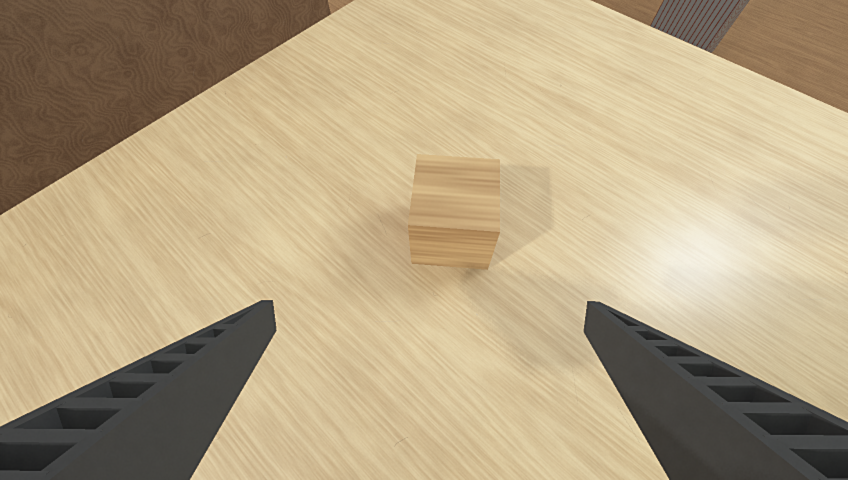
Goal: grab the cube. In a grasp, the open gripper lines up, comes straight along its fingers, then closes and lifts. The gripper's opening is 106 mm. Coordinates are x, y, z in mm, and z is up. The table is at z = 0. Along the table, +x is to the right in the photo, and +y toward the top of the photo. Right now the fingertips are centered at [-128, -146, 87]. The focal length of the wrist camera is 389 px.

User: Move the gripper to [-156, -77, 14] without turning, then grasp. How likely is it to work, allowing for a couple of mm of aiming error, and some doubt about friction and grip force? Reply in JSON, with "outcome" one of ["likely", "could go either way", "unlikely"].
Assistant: {"outcome": "unlikely"}

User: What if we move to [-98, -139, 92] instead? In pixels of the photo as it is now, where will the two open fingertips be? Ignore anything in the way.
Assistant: [360, 288] and [675, 288]

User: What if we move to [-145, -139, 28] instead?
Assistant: [283, 338] and [502, 339]

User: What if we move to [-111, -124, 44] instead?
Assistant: [350, 296] and [579, 297]

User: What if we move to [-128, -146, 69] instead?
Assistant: [291, 329] and [568, 330]

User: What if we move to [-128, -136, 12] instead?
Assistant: [327, 339] and [530, 340]

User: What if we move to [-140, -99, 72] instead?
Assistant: [278, 219] and [523, 219]

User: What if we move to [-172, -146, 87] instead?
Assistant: [147, 315] and [454, 317]

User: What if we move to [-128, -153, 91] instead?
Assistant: [265, 332] and [594, 333]
